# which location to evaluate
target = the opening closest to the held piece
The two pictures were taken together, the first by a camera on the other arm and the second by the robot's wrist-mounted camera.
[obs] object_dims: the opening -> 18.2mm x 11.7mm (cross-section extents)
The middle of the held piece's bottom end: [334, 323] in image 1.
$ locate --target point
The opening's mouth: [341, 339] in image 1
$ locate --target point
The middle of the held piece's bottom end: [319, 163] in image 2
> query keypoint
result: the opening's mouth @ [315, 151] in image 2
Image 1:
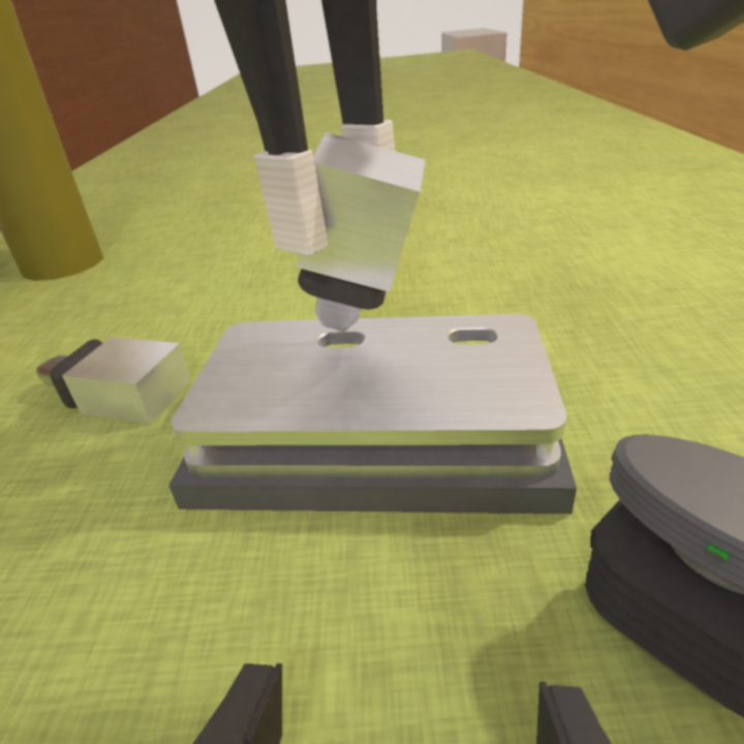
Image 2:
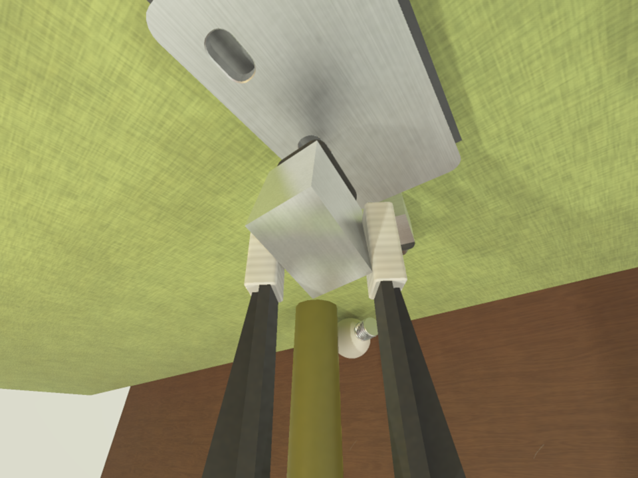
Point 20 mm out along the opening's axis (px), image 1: [335, 293]
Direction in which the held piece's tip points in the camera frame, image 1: [-0.21, 0.67, 0.71]
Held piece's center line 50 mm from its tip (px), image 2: [314, 219]
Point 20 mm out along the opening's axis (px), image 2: [315, 181]
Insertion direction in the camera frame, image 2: [0.00, -0.83, 0.56]
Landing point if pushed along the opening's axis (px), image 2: [319, 152]
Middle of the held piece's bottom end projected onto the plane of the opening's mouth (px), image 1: [336, 340]
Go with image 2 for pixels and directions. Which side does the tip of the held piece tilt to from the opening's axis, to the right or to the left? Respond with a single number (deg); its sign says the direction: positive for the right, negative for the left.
2
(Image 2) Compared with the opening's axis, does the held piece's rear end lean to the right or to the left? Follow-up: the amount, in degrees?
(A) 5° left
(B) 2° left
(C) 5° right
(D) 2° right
B
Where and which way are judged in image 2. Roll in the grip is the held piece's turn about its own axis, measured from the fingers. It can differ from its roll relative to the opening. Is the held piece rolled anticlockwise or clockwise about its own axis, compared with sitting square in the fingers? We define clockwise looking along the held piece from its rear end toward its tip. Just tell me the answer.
Anticlockwise
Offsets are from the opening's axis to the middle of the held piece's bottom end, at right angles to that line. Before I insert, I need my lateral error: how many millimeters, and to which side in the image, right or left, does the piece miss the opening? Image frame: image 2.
1.9 mm, right
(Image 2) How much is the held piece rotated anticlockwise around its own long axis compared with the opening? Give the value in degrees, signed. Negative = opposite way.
-2
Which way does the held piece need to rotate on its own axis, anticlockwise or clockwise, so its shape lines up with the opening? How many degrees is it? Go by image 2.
Anticlockwise, 2°
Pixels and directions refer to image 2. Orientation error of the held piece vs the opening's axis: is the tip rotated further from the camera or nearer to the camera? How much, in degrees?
Further, 21°
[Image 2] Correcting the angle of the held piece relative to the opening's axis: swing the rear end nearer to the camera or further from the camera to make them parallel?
Further
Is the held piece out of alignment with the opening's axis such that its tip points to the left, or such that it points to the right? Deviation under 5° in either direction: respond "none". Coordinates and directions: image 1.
Left
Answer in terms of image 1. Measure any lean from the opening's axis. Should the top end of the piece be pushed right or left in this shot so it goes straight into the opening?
Left.
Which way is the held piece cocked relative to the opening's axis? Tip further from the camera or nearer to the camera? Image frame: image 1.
Further
